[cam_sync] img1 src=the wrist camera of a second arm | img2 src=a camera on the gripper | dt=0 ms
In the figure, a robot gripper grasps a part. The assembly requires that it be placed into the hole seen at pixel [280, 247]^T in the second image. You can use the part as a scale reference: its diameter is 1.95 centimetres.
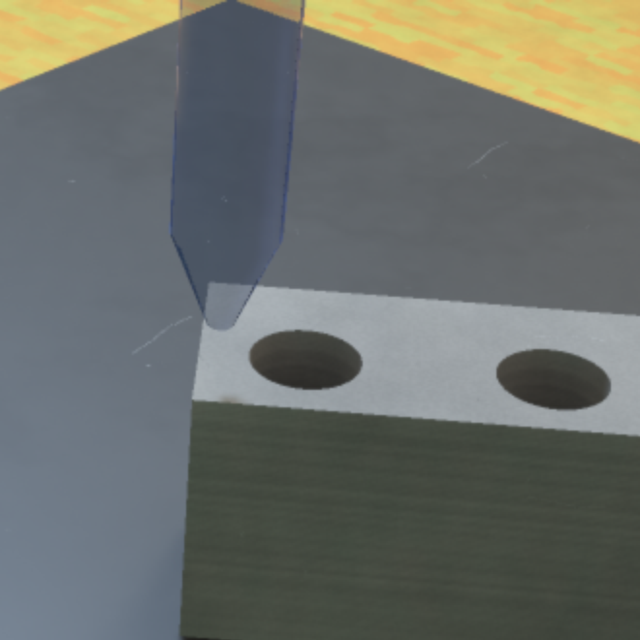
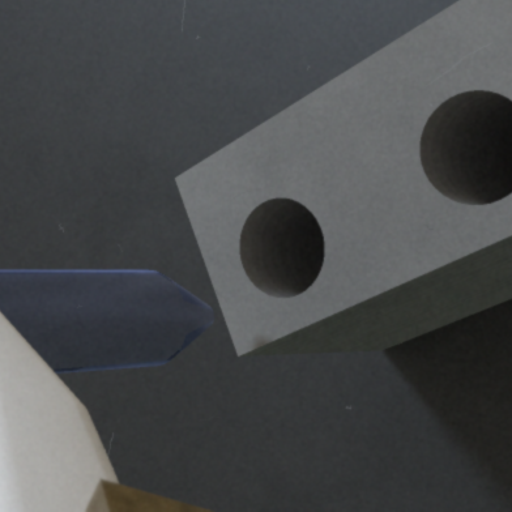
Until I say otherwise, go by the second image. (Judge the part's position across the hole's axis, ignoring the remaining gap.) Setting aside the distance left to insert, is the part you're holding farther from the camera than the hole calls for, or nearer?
Farther
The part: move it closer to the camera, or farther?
Closer
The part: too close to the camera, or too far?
Too far
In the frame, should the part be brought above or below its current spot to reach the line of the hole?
Above
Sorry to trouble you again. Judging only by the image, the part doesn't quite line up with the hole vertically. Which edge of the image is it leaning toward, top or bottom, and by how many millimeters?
Bottom, 14.7 mm
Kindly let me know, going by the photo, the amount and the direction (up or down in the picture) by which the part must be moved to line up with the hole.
Up, 14.7 mm
